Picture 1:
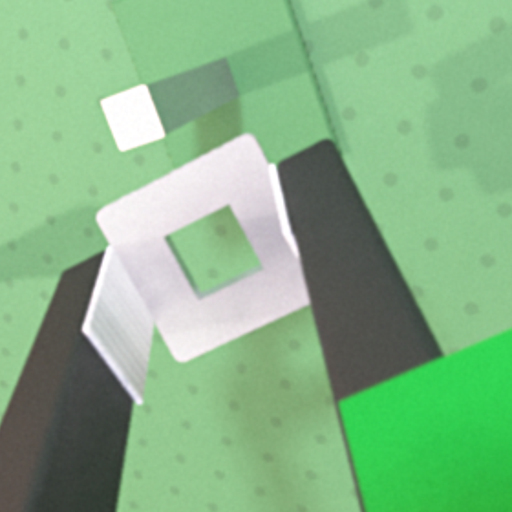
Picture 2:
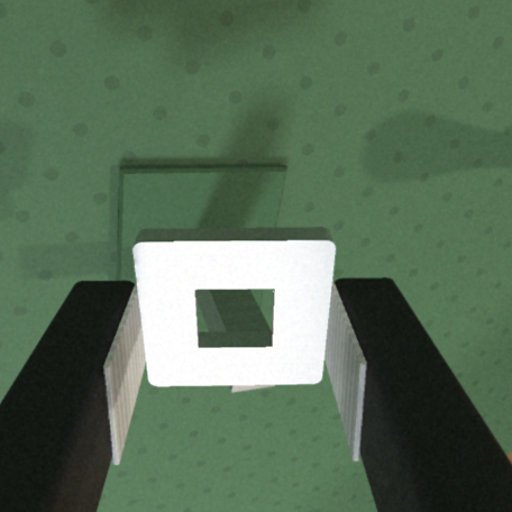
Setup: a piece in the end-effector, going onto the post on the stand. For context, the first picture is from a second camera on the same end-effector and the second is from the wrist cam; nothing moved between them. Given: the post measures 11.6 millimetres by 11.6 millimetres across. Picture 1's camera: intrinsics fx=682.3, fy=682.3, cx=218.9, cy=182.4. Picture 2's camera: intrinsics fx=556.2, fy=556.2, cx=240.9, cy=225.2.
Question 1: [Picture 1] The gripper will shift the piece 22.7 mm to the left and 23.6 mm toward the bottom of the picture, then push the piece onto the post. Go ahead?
Not yet. That move goes the wrong way. Tilt the piece's tail end 15° to the left and 7° toward the bottom of the picture, pivoting on its leading end. Roll it 8° clockwise, as seen from its tail end. Shift the piece 22.7 mm to the left and 23.6 mm toward the top of the picture. Then push it straight on.
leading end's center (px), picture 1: (215, 246)
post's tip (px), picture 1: (132, 118)
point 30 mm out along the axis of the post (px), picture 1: (54, 152)
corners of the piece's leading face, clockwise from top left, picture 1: (100, 209), (252, 129), (333, 283), (181, 354)
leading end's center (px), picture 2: (234, 303)
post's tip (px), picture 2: (256, 372)
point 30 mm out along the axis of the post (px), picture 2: (304, 480)
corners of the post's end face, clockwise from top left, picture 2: (237, 358), (282, 352), (274, 385), (231, 392)
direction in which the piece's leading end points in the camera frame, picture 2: [-0.02, -0.53, 0.85]
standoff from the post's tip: 8.3 mm
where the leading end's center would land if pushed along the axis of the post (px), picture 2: (223, 278)
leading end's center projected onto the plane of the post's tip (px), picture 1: (229, 232)
